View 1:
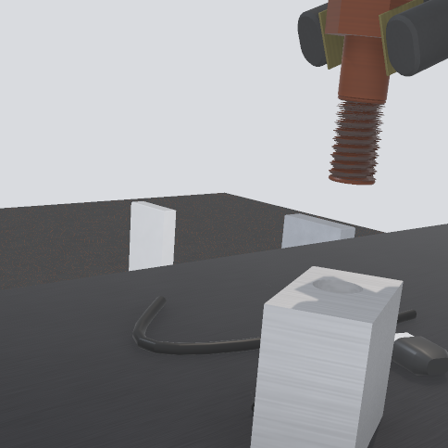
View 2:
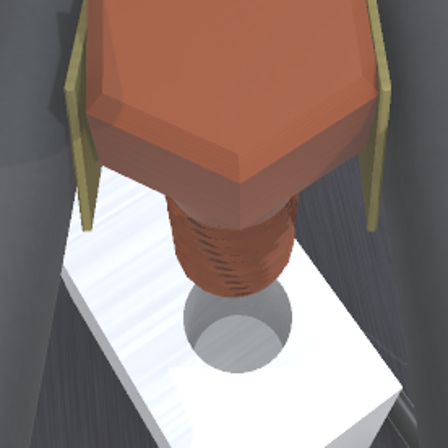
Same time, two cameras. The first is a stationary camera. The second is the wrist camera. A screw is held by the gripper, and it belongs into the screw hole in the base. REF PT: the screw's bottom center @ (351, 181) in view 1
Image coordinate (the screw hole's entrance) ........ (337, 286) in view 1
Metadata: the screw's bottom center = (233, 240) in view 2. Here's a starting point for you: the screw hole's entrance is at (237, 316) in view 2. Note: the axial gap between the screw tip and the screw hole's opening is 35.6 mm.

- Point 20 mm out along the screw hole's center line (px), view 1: (345, 228)
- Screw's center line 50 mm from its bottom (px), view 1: (372, 16)
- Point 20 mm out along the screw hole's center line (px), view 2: (236, 277)
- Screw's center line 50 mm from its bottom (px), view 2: (229, 56)
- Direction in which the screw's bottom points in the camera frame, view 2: [0.00, 0.55, 0.83]
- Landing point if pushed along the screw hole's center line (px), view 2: (235, 315)
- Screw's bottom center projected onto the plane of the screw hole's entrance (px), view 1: (338, 286)

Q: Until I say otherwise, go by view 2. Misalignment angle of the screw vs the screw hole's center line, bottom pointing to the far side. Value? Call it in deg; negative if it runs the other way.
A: 0

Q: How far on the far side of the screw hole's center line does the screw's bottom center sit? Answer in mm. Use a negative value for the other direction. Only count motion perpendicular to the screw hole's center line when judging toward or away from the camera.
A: 0

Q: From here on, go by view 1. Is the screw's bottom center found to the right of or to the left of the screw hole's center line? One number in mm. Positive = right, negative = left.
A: 0
